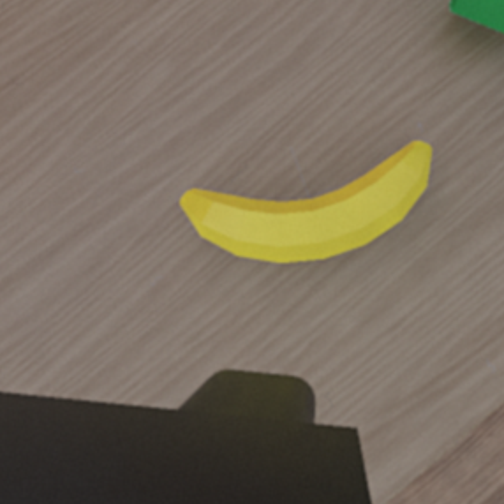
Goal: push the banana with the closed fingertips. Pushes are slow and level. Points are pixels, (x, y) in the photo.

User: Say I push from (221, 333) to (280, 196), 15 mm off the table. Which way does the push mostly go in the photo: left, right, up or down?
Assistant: up

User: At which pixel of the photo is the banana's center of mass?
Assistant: (314, 214)

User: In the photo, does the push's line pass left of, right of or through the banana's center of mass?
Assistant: Left of it

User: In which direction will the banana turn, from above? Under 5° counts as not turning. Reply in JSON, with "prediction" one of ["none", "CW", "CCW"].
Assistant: {"prediction": "CW"}
